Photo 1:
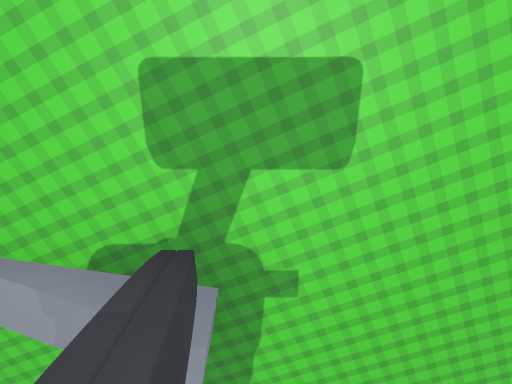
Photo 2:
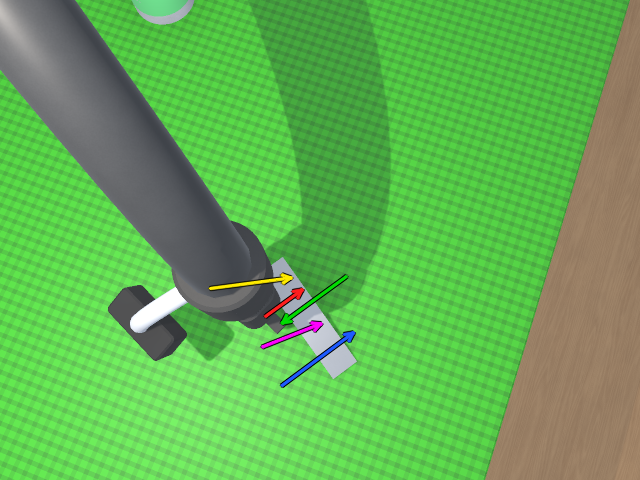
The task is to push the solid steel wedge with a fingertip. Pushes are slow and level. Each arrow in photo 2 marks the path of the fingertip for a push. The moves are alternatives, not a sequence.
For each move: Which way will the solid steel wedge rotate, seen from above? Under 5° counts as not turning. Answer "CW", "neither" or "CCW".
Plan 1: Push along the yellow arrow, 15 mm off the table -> CW
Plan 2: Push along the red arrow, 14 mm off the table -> CW
